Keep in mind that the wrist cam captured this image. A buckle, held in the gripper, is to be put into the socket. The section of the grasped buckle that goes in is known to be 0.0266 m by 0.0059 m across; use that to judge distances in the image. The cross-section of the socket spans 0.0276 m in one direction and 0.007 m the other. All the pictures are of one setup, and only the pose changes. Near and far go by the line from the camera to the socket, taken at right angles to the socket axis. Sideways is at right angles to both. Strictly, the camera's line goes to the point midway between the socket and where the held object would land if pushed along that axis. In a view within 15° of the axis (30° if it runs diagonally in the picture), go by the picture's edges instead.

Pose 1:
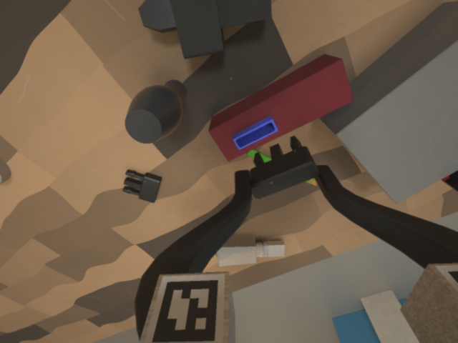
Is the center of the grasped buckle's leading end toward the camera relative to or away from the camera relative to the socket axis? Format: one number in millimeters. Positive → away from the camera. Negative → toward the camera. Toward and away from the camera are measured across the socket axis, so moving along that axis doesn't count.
-1.6

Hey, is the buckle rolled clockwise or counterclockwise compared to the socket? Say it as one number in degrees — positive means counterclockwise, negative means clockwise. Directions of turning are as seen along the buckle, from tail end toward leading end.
+1

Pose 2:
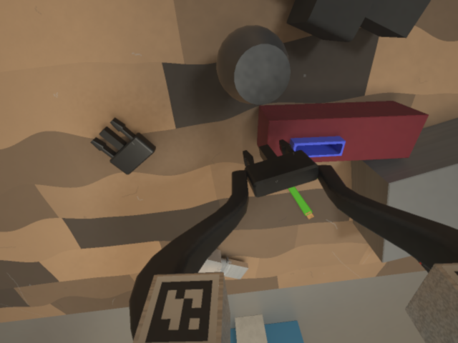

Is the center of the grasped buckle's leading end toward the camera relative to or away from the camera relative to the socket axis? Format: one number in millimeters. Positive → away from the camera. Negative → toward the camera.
-21.6

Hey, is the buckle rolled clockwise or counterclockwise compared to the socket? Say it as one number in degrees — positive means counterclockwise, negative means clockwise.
+12

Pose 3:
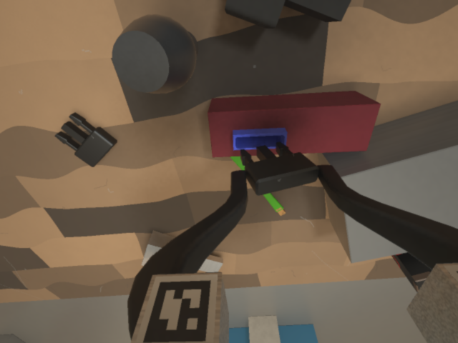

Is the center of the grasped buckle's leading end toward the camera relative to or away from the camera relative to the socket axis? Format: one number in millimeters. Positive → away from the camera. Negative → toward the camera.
+3.3

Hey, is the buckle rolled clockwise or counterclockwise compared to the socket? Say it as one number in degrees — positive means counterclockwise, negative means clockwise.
+2

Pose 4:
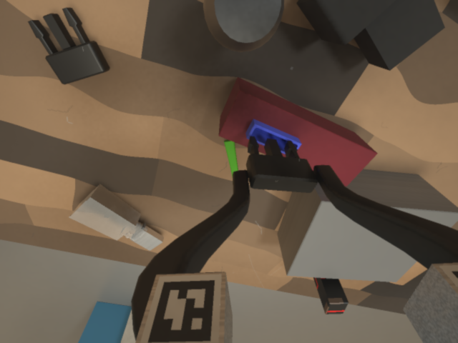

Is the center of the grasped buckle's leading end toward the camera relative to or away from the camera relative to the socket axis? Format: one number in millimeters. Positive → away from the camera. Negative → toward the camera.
-1.7

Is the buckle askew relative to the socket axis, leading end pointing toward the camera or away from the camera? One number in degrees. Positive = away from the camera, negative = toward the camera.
-9

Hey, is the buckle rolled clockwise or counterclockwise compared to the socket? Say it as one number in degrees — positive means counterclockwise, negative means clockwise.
+14

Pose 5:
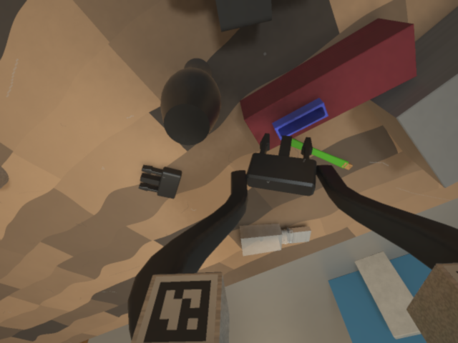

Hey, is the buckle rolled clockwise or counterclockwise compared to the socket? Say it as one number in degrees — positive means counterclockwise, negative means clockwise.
-26

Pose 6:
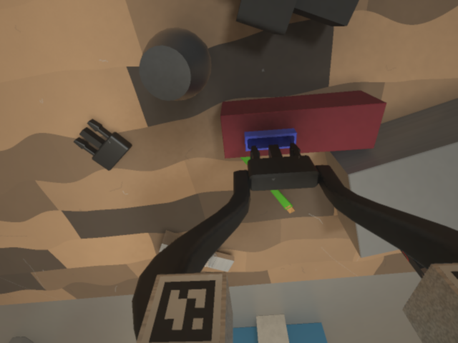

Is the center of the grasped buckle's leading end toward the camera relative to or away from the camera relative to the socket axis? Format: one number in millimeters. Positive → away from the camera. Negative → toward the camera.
0.0

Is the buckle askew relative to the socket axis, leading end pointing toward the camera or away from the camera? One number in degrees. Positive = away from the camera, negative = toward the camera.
0

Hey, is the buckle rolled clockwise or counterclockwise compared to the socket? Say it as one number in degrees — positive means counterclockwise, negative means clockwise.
0

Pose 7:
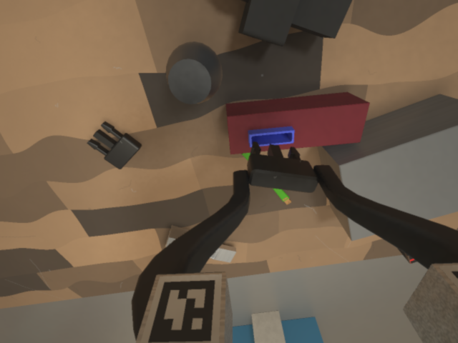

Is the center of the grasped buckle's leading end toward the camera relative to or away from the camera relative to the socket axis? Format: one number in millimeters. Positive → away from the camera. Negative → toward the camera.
-7.5

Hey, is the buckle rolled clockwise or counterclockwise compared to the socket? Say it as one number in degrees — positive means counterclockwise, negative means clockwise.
-13

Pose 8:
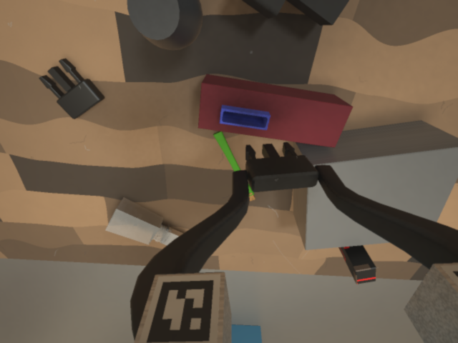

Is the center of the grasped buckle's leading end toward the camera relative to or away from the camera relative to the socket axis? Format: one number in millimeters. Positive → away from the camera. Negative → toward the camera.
+11.8

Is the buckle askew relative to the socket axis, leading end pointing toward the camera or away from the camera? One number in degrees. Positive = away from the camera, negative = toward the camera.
-4

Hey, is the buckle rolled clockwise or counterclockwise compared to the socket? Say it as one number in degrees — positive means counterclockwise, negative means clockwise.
+9
